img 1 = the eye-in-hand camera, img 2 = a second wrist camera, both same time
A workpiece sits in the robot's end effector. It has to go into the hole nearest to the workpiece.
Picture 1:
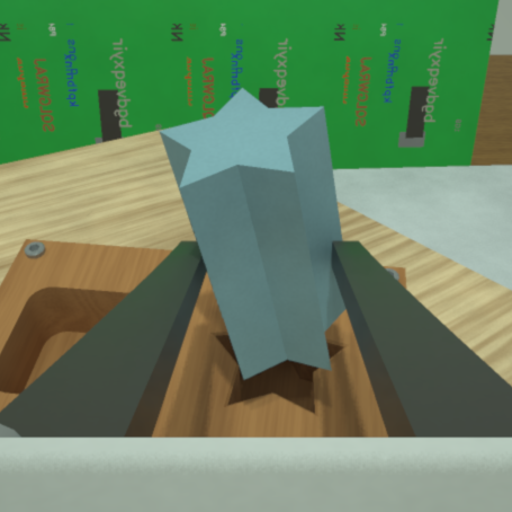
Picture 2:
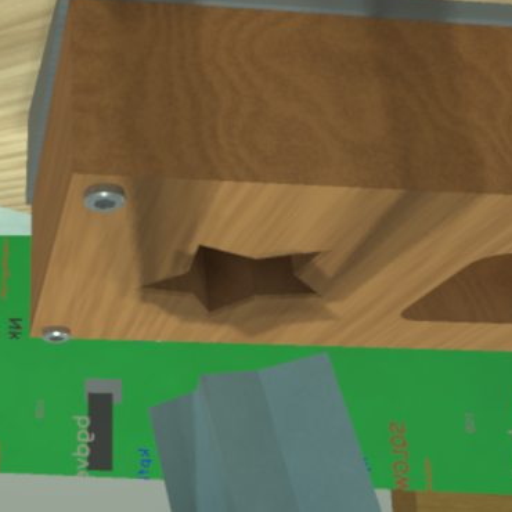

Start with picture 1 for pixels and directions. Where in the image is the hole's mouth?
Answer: (277, 357)
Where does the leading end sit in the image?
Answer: (286, 327)
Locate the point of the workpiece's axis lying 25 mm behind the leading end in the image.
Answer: (269, 256)
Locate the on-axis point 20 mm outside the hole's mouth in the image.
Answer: (277, 311)
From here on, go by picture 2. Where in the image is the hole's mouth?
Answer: (237, 282)
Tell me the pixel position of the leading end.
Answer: (245, 384)
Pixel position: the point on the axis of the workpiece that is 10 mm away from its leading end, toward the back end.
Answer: (262, 444)
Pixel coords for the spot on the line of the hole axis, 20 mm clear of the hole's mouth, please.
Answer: (250, 387)
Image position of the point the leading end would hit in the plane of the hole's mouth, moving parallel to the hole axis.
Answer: (231, 270)
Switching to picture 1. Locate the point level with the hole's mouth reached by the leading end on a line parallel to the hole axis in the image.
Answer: (285, 376)
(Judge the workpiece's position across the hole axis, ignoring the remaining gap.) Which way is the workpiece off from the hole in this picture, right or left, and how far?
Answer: Right, 2 mm
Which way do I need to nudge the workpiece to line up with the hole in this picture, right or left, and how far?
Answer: Left, 2 mm
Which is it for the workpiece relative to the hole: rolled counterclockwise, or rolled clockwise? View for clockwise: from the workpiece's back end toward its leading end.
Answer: Counterclockwise
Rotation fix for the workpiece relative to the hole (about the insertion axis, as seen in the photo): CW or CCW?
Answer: CW
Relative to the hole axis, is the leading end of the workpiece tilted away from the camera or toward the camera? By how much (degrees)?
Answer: Toward, 1°
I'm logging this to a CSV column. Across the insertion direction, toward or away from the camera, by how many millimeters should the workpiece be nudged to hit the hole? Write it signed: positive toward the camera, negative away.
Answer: -6
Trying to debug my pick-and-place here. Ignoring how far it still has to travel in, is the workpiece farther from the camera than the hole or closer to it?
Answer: Closer
